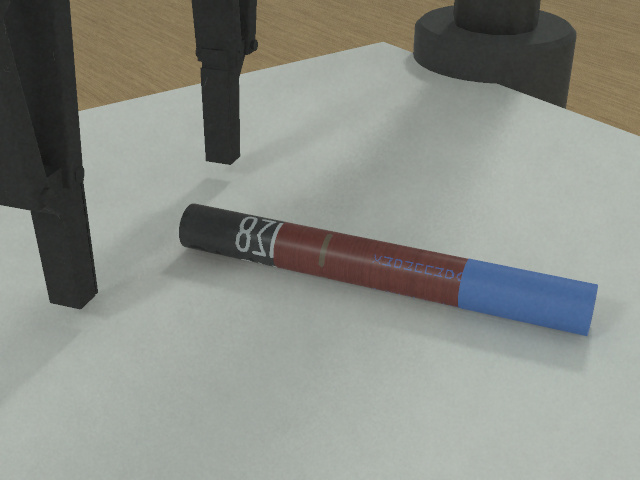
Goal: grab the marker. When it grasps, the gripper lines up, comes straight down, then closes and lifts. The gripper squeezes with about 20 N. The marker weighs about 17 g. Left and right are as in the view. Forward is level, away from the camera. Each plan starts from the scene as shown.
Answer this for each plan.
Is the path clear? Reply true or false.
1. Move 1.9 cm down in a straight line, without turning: false
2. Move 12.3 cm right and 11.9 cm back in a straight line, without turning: false
